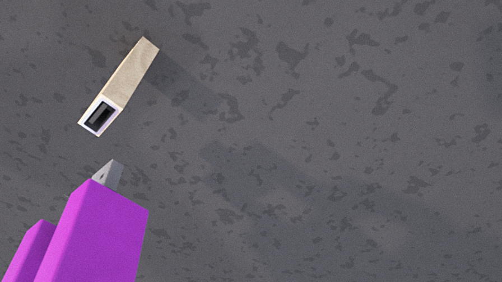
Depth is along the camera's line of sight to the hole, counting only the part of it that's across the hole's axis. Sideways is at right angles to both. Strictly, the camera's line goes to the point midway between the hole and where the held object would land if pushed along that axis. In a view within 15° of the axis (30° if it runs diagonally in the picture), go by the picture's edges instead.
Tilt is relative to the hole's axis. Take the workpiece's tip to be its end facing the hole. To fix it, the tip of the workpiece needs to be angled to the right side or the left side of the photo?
It needs to be angled to the right side.
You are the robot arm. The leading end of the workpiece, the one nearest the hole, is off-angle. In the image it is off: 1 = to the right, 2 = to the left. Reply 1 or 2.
2
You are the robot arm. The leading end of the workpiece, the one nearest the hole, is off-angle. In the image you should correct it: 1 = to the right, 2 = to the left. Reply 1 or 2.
1
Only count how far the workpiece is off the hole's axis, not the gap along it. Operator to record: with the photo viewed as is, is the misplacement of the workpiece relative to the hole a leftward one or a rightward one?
Rightward
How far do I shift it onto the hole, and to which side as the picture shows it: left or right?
11 mm to the left
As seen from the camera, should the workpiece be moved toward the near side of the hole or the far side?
near
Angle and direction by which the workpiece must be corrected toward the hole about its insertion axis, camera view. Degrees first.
4° counterclockwise
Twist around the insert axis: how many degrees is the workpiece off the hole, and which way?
4°, clockwise
